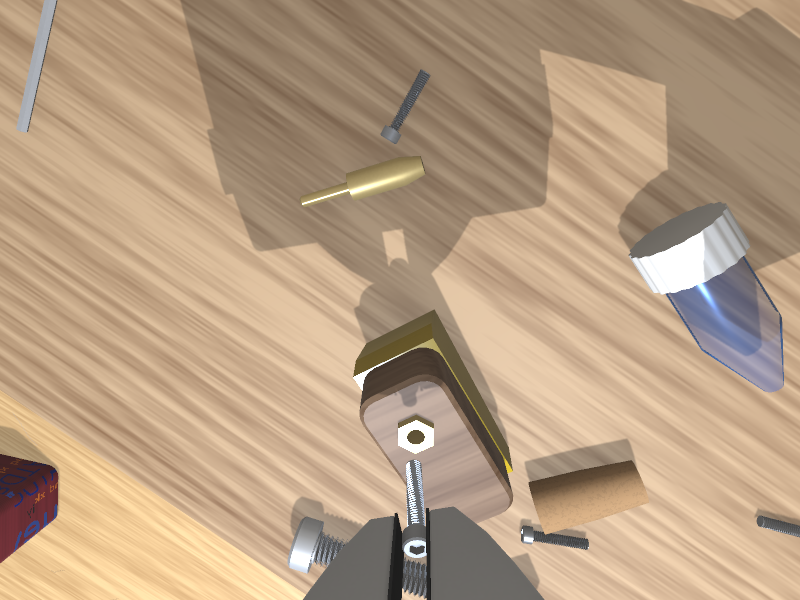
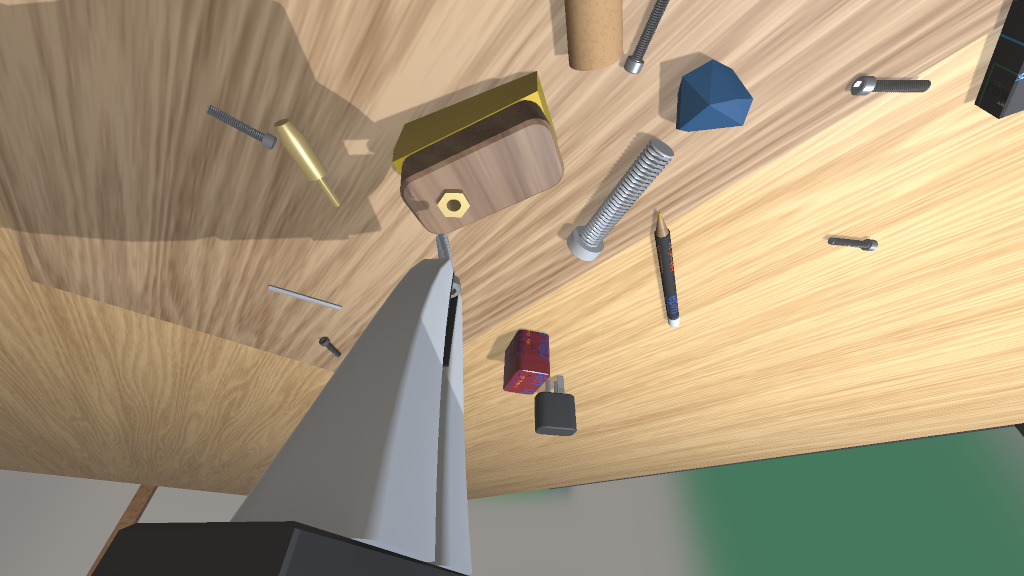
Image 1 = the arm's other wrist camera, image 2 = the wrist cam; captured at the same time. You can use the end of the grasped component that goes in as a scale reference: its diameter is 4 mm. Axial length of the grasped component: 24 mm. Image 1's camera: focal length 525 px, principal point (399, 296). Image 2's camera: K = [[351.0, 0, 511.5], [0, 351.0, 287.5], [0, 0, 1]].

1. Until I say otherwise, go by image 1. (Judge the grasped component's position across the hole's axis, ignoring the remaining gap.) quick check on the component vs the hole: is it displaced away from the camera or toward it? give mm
toward the camera, 4.8 mm
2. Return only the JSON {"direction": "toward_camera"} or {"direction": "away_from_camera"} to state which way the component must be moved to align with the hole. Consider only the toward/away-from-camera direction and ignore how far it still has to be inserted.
{"direction": "away_from_camera"}
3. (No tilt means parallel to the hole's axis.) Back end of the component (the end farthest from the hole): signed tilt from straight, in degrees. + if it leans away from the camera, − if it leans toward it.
3.3°
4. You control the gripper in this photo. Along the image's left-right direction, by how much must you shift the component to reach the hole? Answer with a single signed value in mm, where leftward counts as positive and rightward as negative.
-0.7 mm
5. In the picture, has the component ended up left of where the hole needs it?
Yes
